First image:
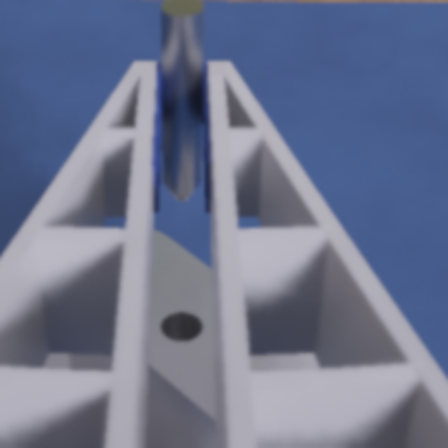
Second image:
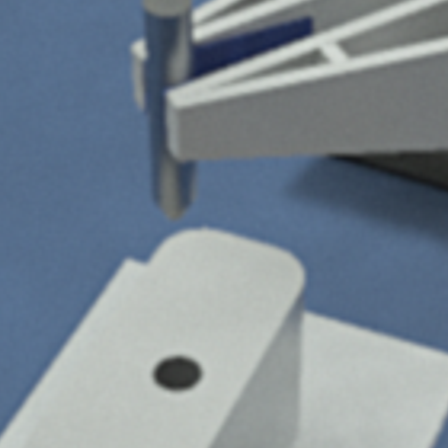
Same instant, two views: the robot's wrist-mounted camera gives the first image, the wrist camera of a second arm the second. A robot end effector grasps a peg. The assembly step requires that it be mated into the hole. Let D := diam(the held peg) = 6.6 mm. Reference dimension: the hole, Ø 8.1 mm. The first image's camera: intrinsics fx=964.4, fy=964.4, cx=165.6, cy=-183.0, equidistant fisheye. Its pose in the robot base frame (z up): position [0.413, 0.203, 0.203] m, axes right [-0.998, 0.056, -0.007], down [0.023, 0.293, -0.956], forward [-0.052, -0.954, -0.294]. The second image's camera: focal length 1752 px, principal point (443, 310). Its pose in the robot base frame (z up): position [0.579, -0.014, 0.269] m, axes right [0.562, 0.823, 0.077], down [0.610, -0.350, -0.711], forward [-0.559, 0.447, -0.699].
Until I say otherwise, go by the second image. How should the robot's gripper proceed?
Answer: Shift the peg 0.1 cm left. Then push it straight in.
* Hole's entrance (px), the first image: (181, 326)
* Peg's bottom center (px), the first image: (181, 196)
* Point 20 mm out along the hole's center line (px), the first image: (182, 253)
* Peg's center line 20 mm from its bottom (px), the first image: (182, 101)
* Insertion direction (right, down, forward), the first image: [0.01, 0.96, 0.29]
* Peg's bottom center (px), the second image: (174, 214)
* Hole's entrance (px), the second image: (177, 373)
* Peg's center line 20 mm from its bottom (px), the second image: (171, 107)
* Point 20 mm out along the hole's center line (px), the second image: (173, 284)
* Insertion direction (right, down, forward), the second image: [-0.08, 0.71, 0.70]
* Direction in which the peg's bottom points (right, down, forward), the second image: [-0.08, 0.71, 0.70]
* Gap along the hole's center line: 3.4 cm
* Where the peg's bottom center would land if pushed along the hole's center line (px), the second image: (181, 372)
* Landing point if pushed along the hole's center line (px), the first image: (181, 328)
